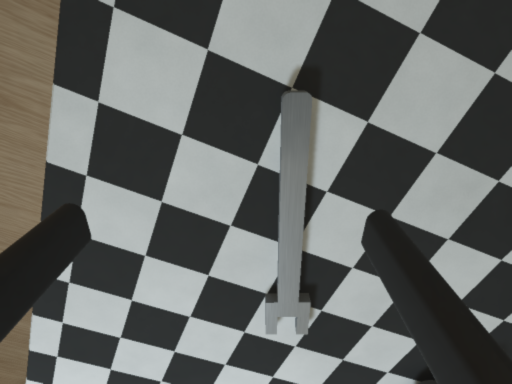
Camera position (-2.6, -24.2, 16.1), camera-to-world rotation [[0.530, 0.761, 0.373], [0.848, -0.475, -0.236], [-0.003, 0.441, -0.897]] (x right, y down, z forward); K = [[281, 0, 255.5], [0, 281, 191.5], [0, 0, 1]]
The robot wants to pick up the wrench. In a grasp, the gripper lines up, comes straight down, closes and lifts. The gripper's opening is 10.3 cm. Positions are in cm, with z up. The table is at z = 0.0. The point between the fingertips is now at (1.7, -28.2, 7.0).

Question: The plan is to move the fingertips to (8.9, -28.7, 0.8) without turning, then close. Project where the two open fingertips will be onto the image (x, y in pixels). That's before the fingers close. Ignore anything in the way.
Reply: (214, 252) and (366, 254)

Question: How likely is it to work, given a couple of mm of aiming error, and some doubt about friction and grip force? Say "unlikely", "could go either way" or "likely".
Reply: could go either way

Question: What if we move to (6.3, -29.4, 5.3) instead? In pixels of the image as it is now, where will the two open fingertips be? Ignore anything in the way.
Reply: (159, 280) and (363, 284)

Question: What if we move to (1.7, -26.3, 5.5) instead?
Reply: (144, 181) and (393, 186)

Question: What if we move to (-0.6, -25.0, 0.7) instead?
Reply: (165, 96) and (362, 100)

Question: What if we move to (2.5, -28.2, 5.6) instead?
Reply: (120, 216) and (357, 221)

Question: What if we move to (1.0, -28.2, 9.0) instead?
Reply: (39, 241) and (374, 247)

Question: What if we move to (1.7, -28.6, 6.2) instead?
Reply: (96, 214) and (346, 219)

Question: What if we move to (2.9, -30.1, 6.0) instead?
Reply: (93, 246) and (325, 251)

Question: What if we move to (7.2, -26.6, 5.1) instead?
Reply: (216, 264) and (421, 268)
